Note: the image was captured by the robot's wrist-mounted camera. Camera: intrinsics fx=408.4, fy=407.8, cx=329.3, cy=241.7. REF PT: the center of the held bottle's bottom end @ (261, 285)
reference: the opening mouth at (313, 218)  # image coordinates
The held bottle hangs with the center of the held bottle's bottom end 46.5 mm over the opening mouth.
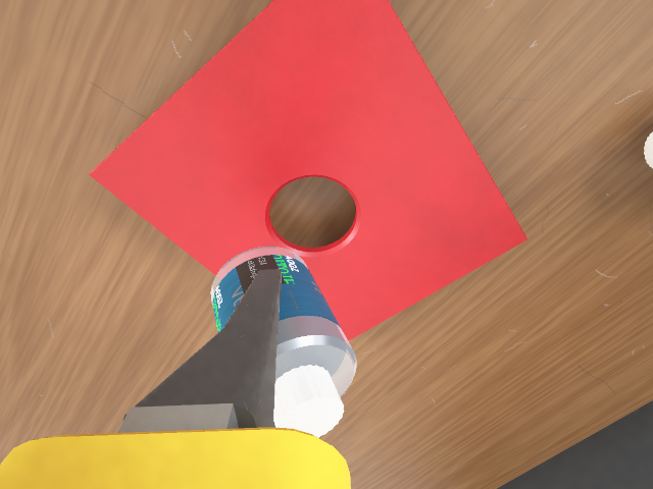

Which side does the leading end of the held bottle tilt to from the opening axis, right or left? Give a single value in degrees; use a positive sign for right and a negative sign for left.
-17
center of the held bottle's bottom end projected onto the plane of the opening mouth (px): (267, 226)
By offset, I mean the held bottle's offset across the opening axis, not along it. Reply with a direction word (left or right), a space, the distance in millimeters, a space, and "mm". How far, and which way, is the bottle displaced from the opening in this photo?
left 23.6 mm
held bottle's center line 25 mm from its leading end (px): (276, 325)
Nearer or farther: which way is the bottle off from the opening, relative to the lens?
Farther
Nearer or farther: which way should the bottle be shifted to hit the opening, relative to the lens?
Nearer
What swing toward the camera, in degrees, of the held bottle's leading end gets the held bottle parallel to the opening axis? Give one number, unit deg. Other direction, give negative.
2
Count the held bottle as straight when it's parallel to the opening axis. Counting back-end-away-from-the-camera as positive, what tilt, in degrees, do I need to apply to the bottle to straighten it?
2 degrees
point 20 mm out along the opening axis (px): (315, 240)
